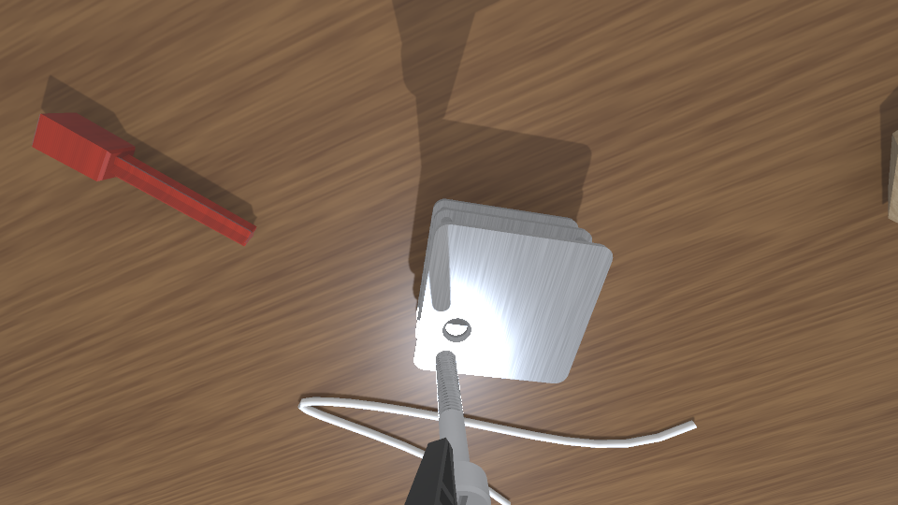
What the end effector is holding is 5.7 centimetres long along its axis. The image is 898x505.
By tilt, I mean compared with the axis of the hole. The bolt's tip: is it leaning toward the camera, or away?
away

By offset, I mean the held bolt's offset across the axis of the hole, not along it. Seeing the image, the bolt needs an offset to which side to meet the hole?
The right

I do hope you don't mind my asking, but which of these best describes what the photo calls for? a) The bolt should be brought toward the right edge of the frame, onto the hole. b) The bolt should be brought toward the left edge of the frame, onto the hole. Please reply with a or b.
a

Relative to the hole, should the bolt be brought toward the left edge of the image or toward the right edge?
It should be brought toward the right edge.
